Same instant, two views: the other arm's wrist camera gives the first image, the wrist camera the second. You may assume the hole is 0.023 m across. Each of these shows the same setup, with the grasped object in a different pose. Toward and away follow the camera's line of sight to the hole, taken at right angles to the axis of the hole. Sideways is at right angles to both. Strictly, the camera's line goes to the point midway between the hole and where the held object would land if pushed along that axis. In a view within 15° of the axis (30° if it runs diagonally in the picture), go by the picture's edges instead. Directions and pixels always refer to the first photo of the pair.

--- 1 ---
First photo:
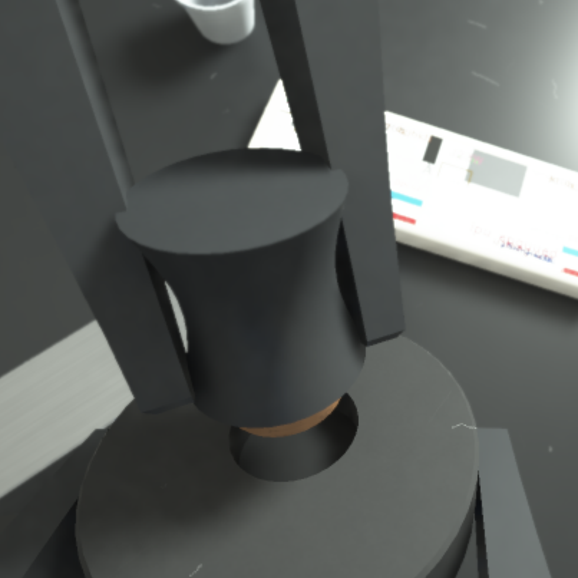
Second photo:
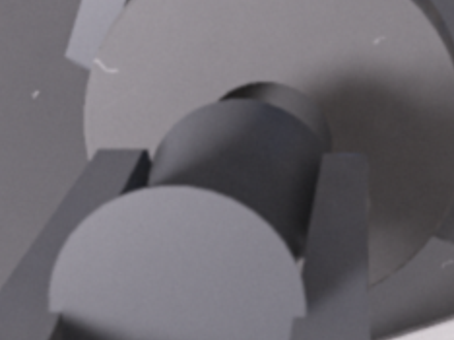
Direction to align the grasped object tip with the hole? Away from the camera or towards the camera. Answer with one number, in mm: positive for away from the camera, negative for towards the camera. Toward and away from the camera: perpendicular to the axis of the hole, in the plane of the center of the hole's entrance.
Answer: 0.0

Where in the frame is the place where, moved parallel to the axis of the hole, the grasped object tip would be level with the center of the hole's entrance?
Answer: (294, 425)

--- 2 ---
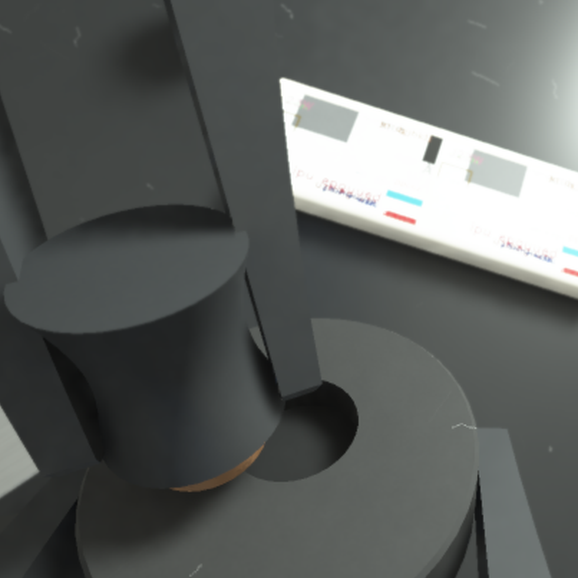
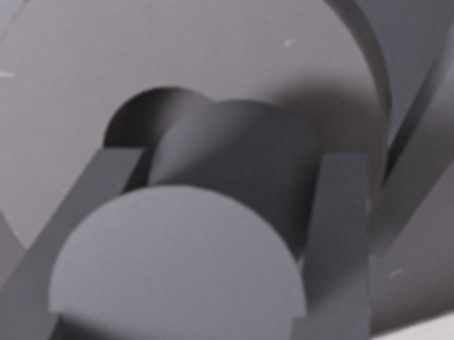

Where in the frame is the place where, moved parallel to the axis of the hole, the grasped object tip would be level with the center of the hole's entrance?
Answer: (213, 450)

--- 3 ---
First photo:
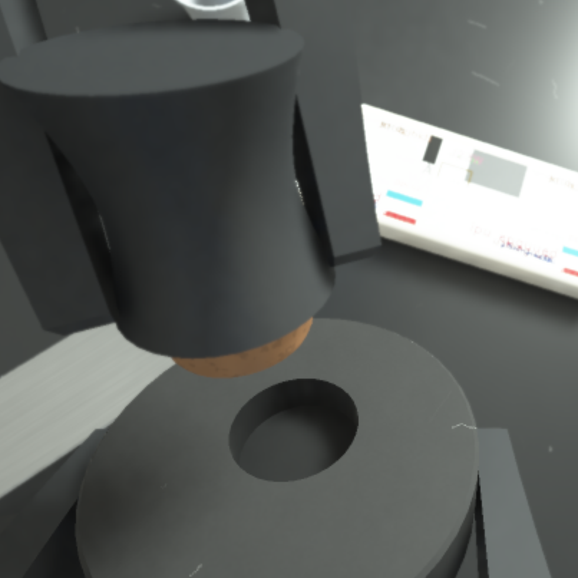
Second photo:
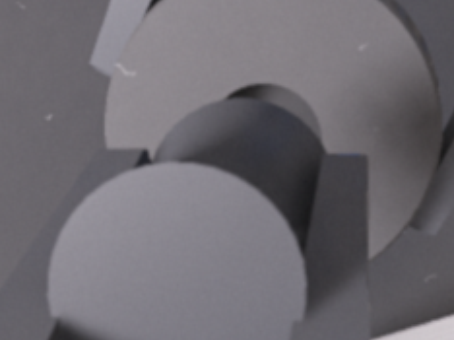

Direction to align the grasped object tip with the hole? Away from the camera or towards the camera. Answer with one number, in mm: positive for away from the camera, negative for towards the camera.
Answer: 3.2

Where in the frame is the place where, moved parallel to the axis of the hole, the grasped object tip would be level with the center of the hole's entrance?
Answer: (276, 445)

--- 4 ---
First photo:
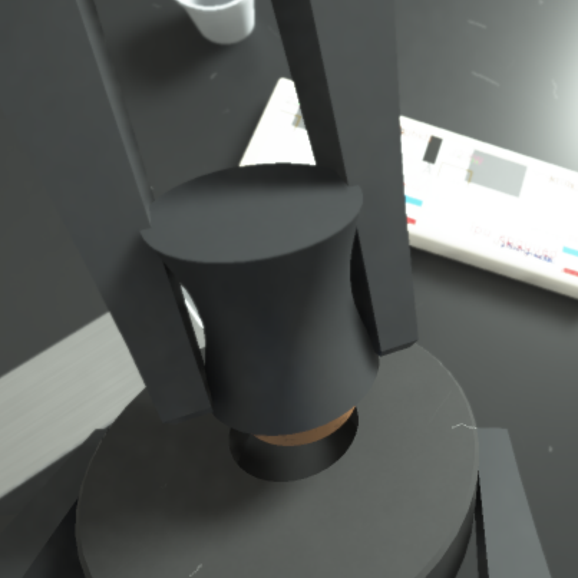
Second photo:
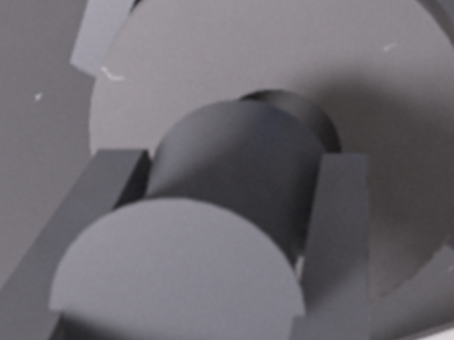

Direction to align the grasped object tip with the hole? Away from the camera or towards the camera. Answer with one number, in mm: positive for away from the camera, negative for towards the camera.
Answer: 0.9

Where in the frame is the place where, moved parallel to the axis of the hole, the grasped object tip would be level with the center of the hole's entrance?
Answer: (306, 426)
